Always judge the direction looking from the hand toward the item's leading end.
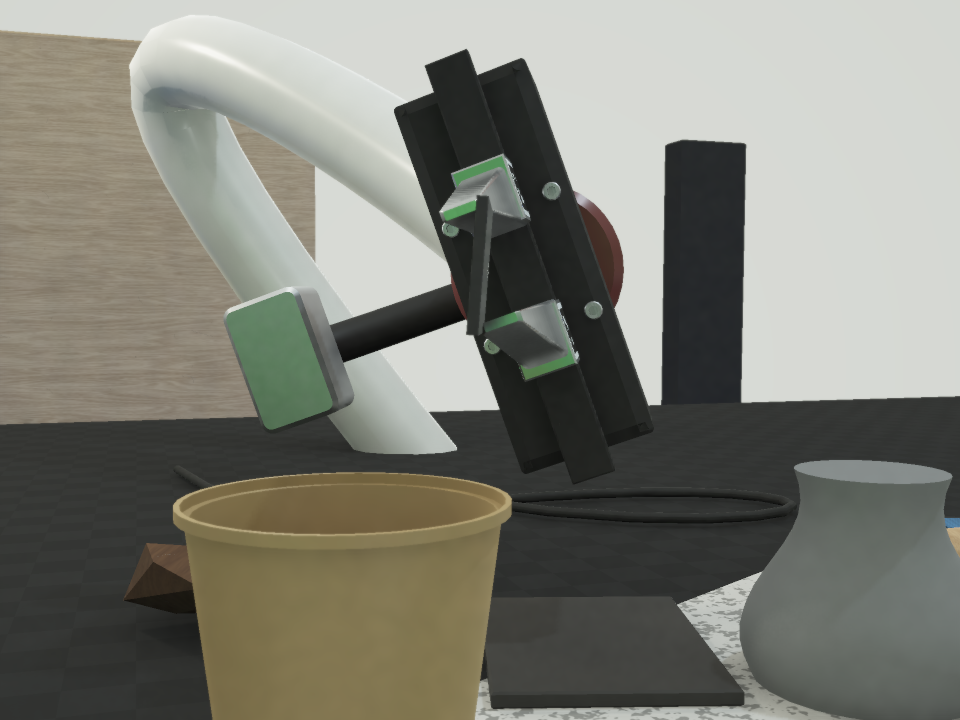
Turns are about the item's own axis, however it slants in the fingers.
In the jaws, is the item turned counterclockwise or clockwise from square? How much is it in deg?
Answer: counterclockwise, 24.0 degrees
